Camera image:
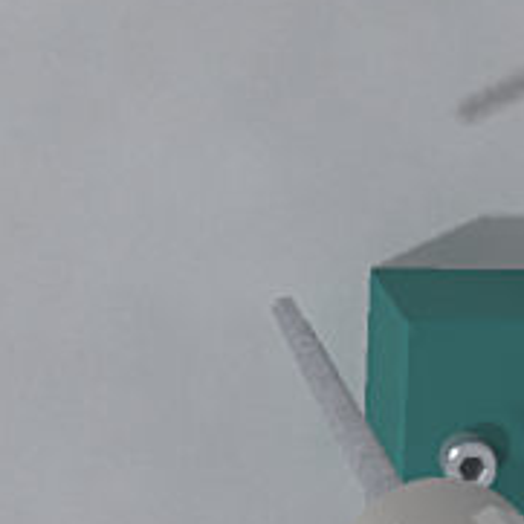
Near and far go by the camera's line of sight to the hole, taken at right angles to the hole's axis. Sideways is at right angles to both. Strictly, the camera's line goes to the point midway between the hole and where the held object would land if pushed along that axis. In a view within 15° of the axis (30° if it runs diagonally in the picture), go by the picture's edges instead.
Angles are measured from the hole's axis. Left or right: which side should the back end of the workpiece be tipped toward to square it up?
Left
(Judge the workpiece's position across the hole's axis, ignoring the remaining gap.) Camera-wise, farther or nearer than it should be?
Nearer
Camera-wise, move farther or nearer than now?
Farther
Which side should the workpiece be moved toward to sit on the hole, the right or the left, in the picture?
right
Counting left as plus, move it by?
-12 mm
